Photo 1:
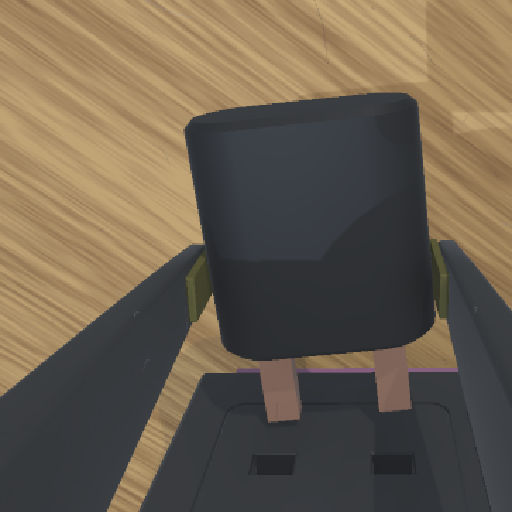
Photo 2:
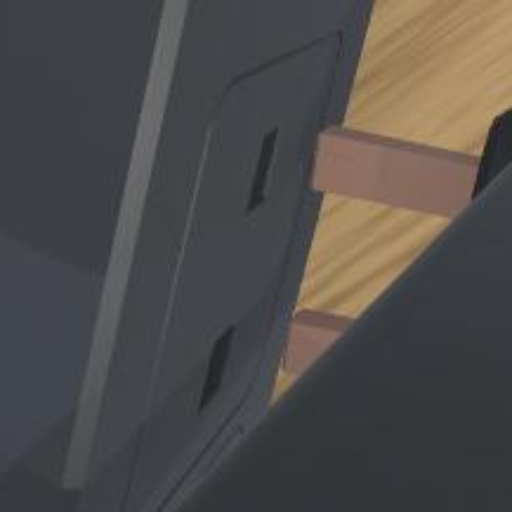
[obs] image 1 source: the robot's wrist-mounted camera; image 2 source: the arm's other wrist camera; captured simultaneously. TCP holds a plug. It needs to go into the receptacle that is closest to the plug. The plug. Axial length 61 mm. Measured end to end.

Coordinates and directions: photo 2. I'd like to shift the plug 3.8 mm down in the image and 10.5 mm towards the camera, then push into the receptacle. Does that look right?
Not yet. Swing the plug's tail end 5 deg down in the image and 2 deg away from the camera, pivoting on its tip. Then make that move, and guide it straight in.
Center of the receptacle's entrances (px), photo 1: [332, 463]
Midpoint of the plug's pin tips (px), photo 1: [340, 411]
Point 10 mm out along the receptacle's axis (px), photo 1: [331, 415]
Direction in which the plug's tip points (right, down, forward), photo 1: [0.11, 0.96, 0.25]
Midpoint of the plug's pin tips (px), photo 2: [302, 249]
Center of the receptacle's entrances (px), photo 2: [240, 269]
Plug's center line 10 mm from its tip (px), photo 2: [392, 268]
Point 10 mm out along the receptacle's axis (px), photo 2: [338, 298]
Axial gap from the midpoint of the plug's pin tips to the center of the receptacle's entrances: 3.1 mm
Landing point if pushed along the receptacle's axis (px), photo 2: [275, 241]
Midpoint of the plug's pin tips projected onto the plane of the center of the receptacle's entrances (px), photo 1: [340, 424]
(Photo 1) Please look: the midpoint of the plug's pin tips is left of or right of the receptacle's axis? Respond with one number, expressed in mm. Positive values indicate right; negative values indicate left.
+1.7
